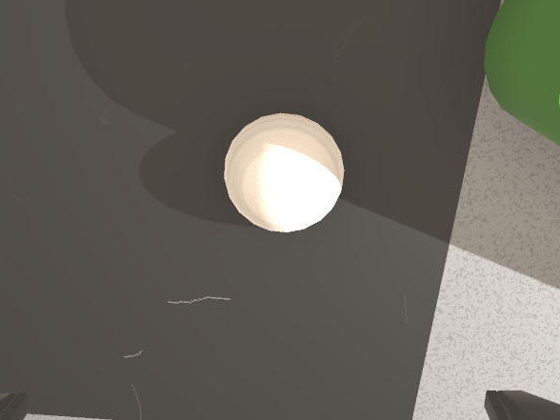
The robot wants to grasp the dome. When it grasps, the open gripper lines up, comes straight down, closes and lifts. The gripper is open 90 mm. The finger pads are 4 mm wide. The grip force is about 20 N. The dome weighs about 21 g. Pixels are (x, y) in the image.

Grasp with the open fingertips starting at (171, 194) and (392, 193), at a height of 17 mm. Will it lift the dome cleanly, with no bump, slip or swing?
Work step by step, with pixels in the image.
Way in: clear.
The fingers overlap it by 9 mm from their tips.
They meet a corner or a slope.
That's too steep for friction to hold.
Answer: No
